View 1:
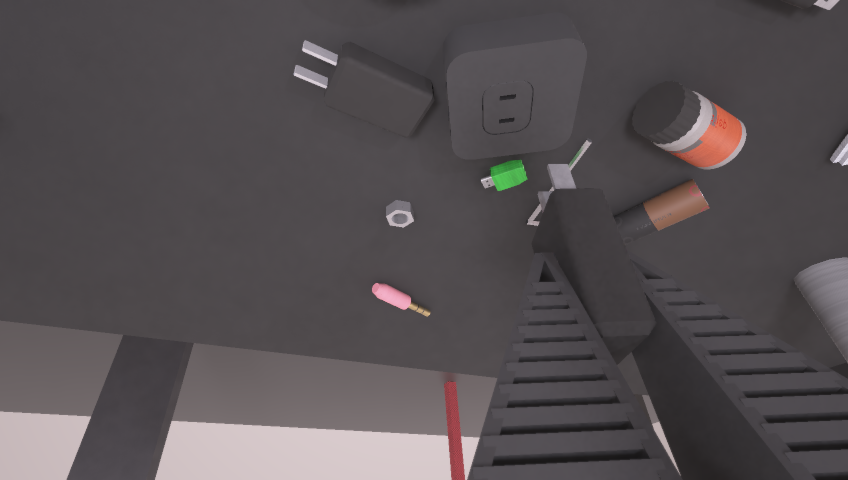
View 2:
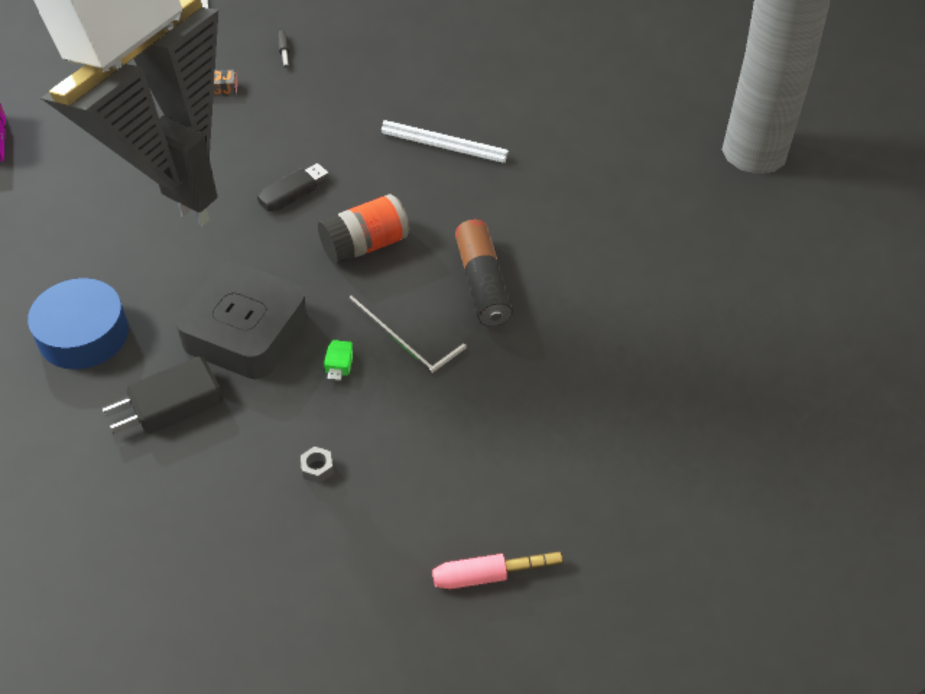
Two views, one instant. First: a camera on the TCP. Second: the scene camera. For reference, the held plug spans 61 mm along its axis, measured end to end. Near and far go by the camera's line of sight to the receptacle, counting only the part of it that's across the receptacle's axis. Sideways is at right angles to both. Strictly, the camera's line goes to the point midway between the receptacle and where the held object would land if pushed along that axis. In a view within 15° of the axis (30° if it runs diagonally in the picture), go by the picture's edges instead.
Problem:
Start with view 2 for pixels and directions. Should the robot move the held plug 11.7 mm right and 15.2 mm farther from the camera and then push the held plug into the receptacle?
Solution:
Not yet. That move goes the wrong way. Turn the held plug 8° counterclockwise, as seen from its rear end. Shift the held plug 11.7 mm right and 15.2 mm closer to the camera. Then slide it straight in.
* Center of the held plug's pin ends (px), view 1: (551, 178)
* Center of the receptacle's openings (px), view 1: (507, 109)
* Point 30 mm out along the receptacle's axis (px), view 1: (519, 154)
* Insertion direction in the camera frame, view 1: [-0.05, -0.80, 0.60]
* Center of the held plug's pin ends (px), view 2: (195, 218)
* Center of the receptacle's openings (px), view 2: (239, 311)
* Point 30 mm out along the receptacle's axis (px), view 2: (231, 276)
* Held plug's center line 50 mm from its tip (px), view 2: (177, 146)
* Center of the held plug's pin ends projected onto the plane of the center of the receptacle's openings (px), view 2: (214, 296)
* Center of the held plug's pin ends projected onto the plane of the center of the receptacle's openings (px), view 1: (517, 70)
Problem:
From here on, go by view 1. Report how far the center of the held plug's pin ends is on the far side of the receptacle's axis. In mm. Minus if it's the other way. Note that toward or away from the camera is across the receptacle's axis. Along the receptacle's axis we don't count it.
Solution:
-17.2
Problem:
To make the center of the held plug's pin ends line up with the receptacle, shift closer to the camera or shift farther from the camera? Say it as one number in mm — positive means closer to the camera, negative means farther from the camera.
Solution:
-17.2
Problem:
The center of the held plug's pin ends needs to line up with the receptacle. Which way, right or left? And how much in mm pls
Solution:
Left, 8.6 mm
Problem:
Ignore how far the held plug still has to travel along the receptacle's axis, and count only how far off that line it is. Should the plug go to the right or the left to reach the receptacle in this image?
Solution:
The left
